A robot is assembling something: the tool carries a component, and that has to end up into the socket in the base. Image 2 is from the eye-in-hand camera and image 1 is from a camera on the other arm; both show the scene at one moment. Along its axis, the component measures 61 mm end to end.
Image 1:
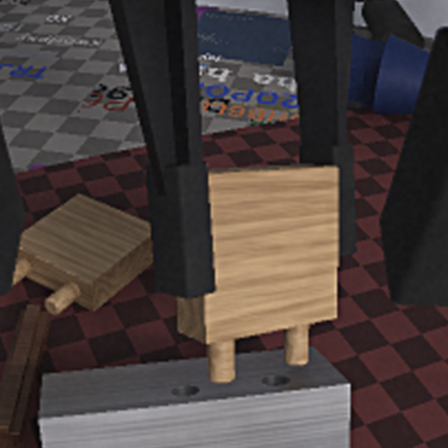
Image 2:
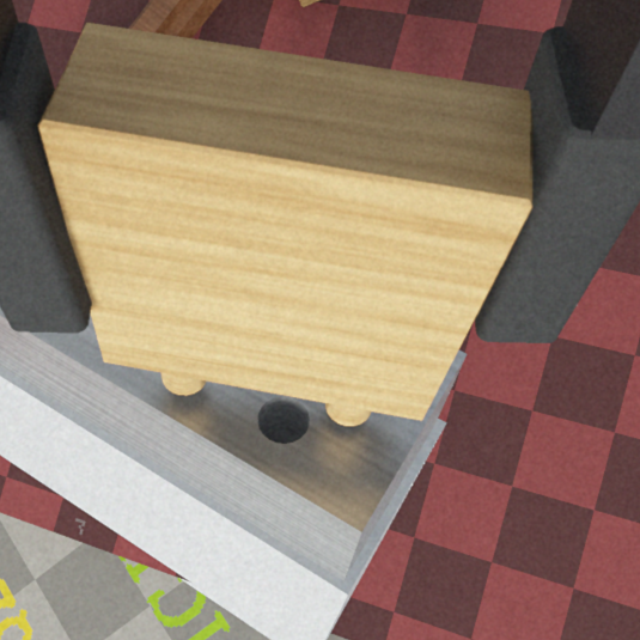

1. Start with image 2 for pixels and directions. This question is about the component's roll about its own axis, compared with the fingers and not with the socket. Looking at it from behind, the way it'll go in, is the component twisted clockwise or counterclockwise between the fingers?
clockwise
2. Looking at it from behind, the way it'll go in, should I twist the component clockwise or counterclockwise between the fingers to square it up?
counterclockwise
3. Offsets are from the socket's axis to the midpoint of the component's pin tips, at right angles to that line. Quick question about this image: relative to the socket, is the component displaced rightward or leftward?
It's displaced rightward.
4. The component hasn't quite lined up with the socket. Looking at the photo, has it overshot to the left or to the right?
It has overshot to the right.
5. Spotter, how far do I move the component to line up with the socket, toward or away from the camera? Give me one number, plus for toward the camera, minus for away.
-4.2 mm
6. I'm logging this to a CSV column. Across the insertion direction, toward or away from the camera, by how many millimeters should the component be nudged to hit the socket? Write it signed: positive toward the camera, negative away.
-4.2
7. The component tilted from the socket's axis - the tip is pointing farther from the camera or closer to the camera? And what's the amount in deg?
1° farther
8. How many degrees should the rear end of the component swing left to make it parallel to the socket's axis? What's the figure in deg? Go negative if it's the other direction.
2
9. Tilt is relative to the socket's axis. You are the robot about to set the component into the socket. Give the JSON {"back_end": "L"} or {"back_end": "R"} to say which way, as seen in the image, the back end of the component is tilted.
{"back_end": "R"}
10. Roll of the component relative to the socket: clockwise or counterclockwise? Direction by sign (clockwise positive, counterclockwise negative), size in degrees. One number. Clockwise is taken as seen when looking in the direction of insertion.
-22
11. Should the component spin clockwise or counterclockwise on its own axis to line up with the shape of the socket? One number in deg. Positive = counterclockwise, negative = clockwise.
-22
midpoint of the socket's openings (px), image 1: x=231, y=385
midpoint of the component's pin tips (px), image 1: x=259, y=370
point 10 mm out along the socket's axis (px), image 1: x=229, y=354
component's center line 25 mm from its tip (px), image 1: x=259, y=290
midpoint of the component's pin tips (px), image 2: x=265, y=391
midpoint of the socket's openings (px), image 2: x=215, y=380
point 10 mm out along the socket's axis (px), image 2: x=212, y=350
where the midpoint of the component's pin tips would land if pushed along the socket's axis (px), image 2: x=265, y=400
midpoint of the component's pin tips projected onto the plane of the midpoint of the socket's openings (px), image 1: x=260, y=380
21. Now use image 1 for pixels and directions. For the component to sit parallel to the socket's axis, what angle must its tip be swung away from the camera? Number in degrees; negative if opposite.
1
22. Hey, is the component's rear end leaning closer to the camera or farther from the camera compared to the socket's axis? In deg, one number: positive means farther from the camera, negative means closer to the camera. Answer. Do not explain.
1
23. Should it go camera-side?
Yes.
